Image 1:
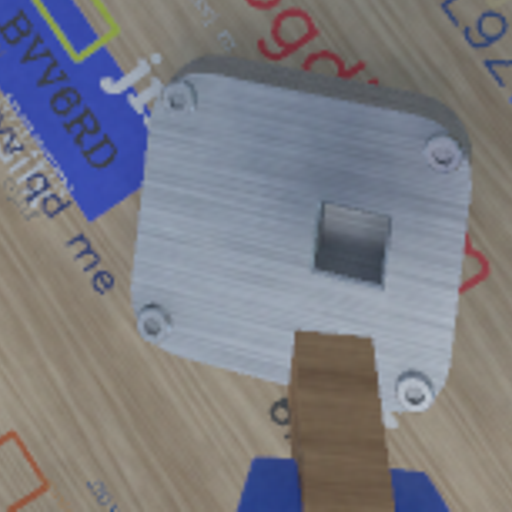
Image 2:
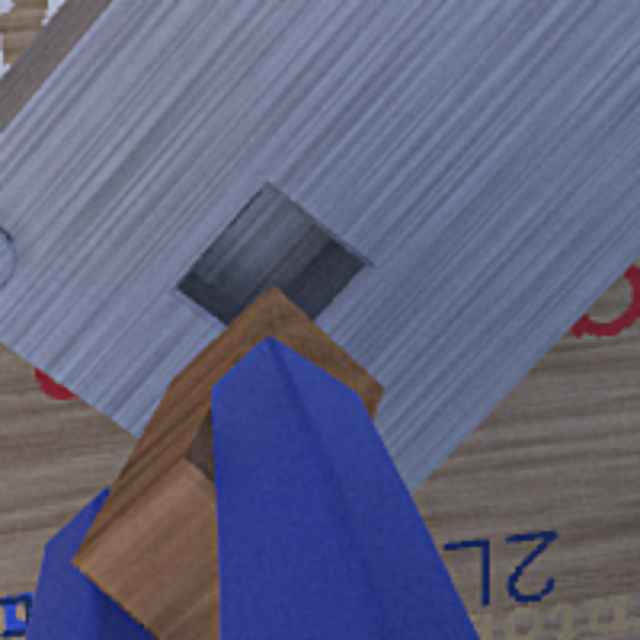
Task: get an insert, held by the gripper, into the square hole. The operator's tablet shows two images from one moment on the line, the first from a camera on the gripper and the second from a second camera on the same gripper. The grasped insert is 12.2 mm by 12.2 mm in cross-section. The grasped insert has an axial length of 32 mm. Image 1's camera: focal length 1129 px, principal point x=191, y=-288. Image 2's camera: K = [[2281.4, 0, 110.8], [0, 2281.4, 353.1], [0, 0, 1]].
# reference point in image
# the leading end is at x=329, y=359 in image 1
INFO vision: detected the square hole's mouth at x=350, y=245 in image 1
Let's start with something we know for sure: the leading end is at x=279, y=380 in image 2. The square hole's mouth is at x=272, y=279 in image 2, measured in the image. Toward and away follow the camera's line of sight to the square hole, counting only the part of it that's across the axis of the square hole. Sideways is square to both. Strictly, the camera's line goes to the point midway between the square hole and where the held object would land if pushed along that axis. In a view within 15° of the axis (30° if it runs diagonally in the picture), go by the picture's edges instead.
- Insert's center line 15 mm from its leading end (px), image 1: x=336, y=447
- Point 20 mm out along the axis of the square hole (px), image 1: x=336, y=299
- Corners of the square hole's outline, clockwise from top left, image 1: x=320, y=204, x=388, y=219, x=380, y=286, x=312, y=270
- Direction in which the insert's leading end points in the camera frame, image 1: [0.04, -0.31, 0.95]
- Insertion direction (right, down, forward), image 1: [0.25, 0.00, 0.97]
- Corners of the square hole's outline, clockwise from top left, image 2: x=267, y=190, x=367, y=267, x=277, y=365, x=177, y=291
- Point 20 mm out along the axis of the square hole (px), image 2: x=316, y=375
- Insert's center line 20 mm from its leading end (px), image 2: x=226, y=496
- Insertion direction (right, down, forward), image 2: [-0.12, -0.43, 0.89]
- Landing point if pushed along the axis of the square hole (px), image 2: x=222, y=247
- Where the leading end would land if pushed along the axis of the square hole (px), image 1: x=348, y=276
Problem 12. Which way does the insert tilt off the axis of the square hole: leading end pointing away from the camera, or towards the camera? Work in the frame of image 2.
Away
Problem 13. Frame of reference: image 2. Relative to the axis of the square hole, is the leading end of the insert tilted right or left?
Right
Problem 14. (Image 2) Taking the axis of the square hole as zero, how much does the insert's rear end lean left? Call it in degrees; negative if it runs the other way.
19.6
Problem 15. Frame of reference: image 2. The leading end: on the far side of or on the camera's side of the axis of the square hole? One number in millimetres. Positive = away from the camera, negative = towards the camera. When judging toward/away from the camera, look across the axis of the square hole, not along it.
-5.1
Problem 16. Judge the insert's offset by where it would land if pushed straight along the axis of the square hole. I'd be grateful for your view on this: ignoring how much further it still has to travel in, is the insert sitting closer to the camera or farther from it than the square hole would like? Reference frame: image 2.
closer
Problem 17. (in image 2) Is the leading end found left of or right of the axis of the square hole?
Left
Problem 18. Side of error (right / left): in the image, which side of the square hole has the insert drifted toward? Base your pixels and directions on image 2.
Left
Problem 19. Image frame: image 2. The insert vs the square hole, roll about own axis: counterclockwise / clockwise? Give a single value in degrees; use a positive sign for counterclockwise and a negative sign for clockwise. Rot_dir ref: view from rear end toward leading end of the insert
-0.3
